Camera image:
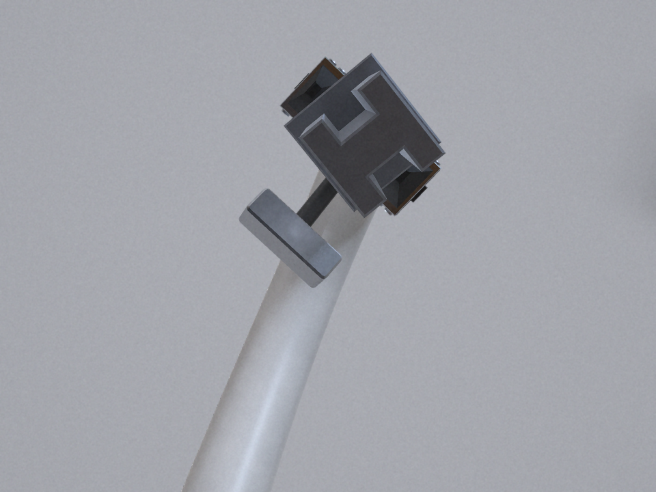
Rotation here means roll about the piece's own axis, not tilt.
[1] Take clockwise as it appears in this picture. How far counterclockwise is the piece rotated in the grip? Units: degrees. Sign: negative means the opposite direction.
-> -7

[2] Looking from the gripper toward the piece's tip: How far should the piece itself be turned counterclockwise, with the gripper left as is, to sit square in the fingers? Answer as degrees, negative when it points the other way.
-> -7

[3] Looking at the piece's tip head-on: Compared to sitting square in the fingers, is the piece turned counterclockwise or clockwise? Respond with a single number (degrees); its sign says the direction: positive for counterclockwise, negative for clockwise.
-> -7

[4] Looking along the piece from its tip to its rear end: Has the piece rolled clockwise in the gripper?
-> yes
